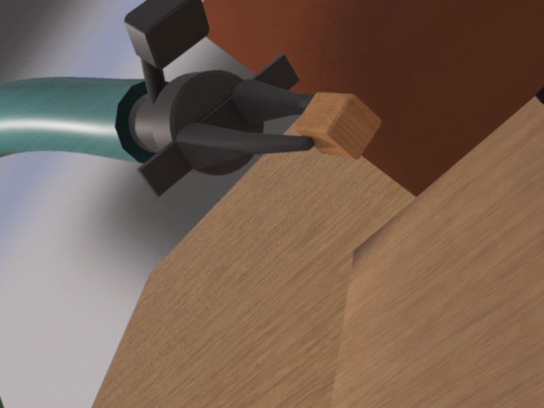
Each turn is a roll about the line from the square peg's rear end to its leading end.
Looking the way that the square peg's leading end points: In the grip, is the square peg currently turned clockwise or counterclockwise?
clockwise
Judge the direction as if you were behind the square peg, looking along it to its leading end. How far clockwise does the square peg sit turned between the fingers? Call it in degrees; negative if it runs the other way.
18
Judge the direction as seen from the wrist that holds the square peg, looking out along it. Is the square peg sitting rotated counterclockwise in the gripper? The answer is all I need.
no
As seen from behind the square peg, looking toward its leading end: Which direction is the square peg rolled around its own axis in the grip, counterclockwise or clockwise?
clockwise
